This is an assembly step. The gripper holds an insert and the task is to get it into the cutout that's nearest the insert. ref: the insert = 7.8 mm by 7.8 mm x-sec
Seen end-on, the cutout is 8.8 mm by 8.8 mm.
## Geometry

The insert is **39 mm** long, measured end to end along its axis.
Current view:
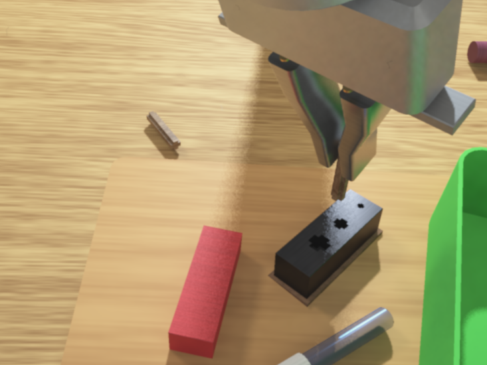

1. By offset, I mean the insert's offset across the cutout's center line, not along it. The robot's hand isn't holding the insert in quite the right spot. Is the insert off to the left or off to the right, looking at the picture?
It's off to the left.
